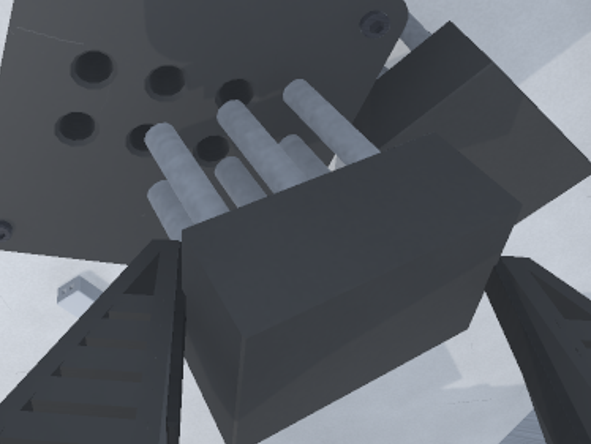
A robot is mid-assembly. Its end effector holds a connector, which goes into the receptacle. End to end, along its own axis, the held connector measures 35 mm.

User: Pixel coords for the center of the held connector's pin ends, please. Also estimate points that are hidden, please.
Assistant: (228, 140)

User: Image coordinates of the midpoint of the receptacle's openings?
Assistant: (157, 112)

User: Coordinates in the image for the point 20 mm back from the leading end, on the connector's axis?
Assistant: (302, 236)

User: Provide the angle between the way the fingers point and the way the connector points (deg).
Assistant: 29 degrees

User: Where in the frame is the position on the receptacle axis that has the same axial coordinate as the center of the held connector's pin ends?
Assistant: (160, 132)

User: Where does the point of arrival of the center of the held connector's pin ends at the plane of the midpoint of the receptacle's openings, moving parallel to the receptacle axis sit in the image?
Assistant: (222, 120)

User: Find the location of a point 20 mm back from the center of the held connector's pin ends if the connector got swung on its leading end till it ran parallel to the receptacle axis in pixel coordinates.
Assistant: (258, 242)

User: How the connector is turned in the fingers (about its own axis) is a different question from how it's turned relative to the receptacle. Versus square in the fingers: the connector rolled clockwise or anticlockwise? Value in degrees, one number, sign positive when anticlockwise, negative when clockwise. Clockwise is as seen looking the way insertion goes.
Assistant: -1

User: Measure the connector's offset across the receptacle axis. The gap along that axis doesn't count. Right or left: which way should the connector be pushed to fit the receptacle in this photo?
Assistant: It should be pushed to the left.

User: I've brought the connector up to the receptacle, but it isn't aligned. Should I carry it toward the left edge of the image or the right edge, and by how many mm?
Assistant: The left edge, 10.3 mm

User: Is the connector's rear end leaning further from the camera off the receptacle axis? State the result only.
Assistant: Yes

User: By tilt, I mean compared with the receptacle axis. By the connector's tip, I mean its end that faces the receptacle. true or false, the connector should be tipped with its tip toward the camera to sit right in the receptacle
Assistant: false

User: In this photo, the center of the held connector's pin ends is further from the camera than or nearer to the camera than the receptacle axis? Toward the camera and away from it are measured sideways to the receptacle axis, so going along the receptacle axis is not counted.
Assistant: Further

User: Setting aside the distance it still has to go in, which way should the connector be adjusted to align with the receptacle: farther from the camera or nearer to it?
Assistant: Nearer

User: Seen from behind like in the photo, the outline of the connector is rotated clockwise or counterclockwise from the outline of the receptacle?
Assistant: counterclockwise

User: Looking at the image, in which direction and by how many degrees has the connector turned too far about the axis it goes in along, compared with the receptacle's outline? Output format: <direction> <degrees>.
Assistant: counterclockwise 18

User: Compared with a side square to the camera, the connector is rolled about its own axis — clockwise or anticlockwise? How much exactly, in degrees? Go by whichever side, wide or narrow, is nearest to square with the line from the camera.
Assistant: Clockwise, 29 degrees
